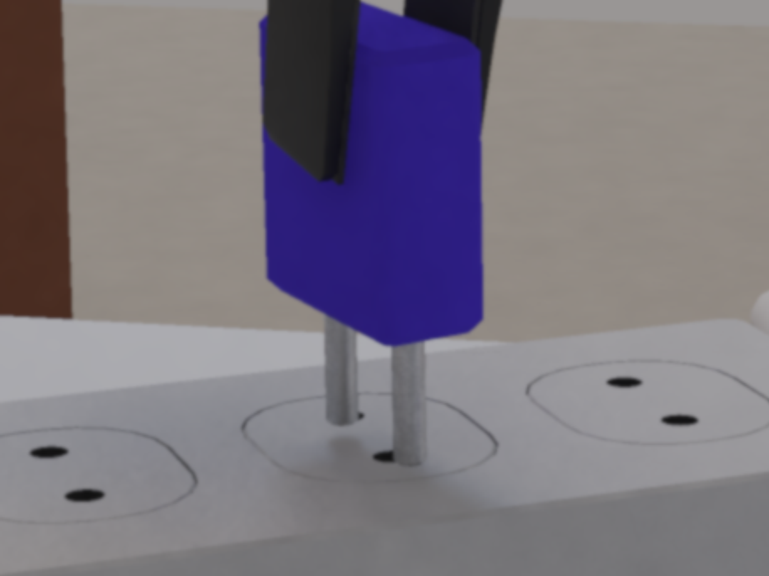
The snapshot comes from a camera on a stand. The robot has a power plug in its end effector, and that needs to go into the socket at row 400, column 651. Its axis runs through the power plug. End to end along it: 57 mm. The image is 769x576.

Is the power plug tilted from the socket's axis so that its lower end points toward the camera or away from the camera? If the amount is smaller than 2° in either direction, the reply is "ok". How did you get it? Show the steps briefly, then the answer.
Lower end at (375, 441)
50 mm back along its center line: (367, 73)
If it were straight, that would be at (370, 72)
The difference has a component of 1.4 px toward the camera
At about 1.62 px/mm, that's 1.4 / 1.62 = 0.9 mm
Its rear end leans asin(0.9 / 50) = 1° that way, so its lower end points away from the camera
Answer: ok
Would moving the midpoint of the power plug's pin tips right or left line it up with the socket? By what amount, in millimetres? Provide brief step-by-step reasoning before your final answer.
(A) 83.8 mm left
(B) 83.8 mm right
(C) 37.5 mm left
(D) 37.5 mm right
Lower end at (375, 441), socket at (651, 400)
Gap along the axis ≈ 2.0 mm
Pushed straight in, it lands at (375, 456)
Its miss has a component of 275.6 px left
Scale that way ≈ 7.35 px/mm
Offset = 275.6 / 7.35 = 37.5 mm
Answer: D
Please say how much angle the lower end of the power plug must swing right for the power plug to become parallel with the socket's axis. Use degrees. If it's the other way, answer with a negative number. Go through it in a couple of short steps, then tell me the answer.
Lower end at (375, 441)
50 mm back along its center line: (367, 73)
If it were straight, that would be at (370, 72)
The difference has a component of 2.8 px left
At about 7.74 px/mm, that's 2.8 / 7.74 = 0.4 mm
Its rear end leans asin(0.4 / 50) = 0° that way
Answer: 0
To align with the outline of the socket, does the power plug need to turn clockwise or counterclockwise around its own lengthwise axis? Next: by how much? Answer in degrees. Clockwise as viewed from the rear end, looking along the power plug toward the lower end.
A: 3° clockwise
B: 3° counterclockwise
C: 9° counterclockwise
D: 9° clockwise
D
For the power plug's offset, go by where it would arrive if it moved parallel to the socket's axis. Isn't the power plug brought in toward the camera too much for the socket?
Yes
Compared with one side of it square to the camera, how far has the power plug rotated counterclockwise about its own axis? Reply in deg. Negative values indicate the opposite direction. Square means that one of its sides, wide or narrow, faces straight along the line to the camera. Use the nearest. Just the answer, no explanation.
28
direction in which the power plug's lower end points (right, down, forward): [0.01, 0.97, 0.23]
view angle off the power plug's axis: 71°
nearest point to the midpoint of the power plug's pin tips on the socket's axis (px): (651, 386)
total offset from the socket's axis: 44.6 mm
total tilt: 1°
